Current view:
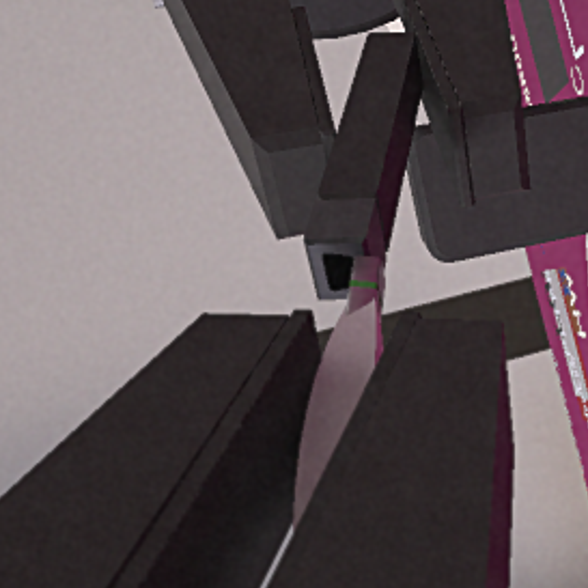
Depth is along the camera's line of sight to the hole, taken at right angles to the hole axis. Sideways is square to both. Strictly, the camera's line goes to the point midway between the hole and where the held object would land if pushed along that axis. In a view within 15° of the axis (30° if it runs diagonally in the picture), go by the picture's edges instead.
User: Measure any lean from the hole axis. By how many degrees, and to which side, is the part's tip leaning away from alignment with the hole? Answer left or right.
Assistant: 3 degrees, left
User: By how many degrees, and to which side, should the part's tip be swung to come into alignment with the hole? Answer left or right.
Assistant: 3 degrees, right
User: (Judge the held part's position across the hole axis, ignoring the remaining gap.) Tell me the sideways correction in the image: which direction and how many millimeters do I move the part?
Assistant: Left, 2.5 mm
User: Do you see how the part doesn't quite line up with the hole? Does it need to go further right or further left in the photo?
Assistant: It needs to go further left.
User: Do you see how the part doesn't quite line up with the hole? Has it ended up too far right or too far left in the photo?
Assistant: It's ended up too far right.
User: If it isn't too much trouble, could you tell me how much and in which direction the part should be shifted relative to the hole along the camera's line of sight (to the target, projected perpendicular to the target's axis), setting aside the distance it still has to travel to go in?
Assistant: 1.0 mm away from the camera
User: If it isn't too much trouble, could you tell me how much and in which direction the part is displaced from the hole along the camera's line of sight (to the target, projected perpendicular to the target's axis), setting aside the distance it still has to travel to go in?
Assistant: 1.0 mm toward the camera
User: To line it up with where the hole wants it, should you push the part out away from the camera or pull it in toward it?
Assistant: Push out
